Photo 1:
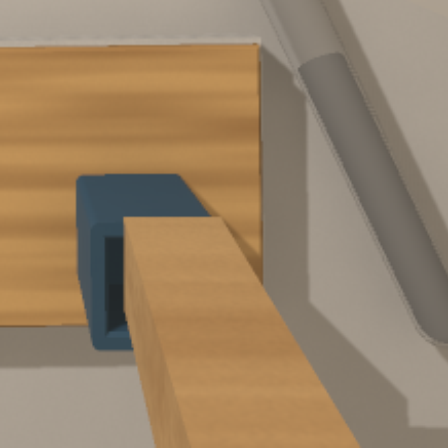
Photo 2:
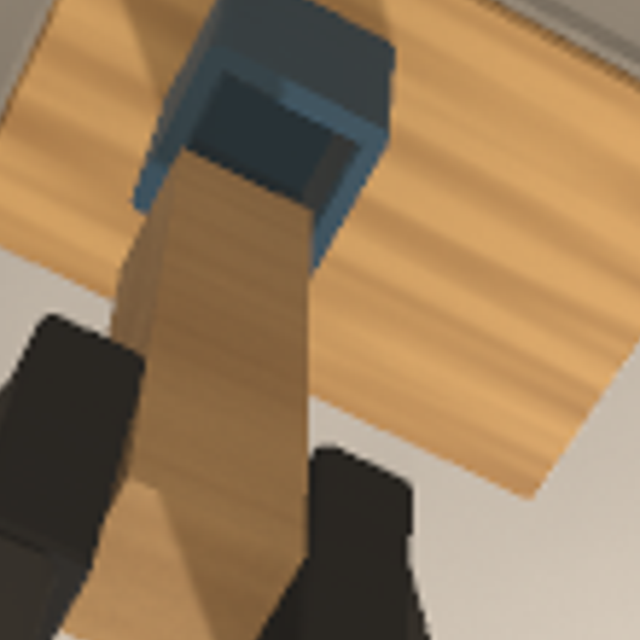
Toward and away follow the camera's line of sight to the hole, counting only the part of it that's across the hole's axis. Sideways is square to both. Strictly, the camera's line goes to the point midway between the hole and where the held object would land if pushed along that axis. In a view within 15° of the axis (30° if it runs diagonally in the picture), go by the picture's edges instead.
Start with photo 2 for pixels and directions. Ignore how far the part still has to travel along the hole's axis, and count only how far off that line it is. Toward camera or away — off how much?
5.3 mm away from the camera.
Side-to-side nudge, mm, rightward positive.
2.7 mm
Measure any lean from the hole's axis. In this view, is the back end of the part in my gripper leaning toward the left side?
No
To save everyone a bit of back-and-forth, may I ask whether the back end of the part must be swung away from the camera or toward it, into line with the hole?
Away
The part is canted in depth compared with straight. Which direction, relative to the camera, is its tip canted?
Away from the camera
